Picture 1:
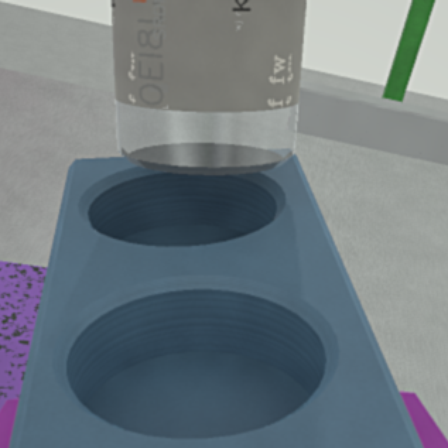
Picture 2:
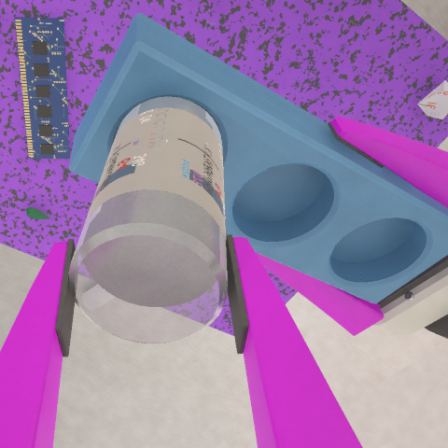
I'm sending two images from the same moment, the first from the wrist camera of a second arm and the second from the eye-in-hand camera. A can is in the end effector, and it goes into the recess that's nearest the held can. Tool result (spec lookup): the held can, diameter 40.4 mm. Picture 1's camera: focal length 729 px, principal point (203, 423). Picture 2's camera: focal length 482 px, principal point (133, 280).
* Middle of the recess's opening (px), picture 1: (182, 199)
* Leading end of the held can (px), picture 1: (205, 157)
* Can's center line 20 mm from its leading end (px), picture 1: (207, 60)
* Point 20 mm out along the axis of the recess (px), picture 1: (177, 109)
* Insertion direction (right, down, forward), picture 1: [0.03, 0.76, 0.65]
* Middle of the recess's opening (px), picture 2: (167, 151)
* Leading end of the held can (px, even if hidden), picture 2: (168, 148)
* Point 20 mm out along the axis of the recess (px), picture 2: (169, 182)
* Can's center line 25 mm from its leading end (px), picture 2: (163, 180)
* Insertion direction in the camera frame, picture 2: [0.01, -0.74, 0.67]
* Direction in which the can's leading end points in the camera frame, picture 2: [0.12, -0.65, 0.75]
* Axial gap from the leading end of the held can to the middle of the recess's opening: 8.1 mm
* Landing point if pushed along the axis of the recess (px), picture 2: (167, 136)
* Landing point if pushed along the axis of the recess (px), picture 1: (206, 191)
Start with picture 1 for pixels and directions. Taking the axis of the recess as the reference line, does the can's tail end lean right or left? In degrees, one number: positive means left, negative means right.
-2.8
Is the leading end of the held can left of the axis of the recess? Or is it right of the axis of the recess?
Right
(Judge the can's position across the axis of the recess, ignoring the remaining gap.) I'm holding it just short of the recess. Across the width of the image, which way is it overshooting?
To the right.
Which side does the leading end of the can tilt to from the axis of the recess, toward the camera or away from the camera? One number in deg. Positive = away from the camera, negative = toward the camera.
-9.2
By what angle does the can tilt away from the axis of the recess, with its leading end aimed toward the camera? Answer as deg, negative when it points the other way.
9.2
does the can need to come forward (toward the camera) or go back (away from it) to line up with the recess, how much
forward, 3.8 mm
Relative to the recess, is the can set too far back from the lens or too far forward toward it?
Too far back from the lens, 3.8 mm.
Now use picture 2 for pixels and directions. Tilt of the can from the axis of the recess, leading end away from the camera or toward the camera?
Away
